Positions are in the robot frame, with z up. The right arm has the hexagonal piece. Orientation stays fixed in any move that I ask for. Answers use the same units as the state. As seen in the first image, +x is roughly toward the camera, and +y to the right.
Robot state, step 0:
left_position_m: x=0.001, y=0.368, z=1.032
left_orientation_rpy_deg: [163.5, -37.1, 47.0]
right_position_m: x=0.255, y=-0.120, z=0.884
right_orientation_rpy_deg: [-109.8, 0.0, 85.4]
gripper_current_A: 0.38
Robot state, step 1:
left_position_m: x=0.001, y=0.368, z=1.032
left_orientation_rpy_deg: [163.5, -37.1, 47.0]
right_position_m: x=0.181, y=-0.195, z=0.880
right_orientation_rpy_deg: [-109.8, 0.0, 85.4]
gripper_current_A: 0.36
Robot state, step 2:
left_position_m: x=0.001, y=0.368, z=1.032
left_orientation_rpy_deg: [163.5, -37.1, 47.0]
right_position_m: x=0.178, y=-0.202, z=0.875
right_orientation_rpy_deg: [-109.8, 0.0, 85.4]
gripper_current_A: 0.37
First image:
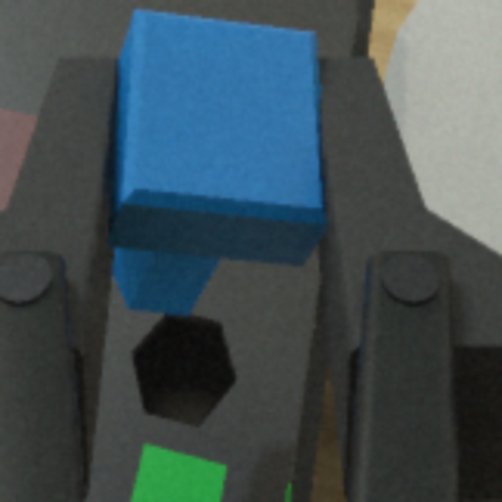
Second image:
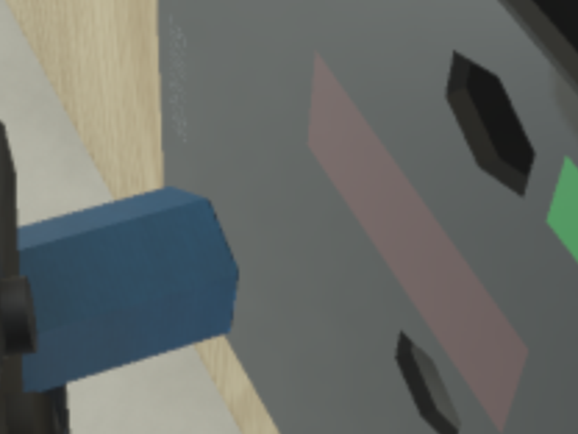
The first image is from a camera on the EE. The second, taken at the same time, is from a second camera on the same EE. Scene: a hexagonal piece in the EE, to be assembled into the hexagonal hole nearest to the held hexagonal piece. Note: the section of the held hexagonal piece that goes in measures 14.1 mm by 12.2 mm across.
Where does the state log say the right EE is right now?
x=0.178, y=-0.202, z=0.875
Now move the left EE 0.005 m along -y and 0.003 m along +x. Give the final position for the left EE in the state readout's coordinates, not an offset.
x=0.004, y=0.363, z=1.032
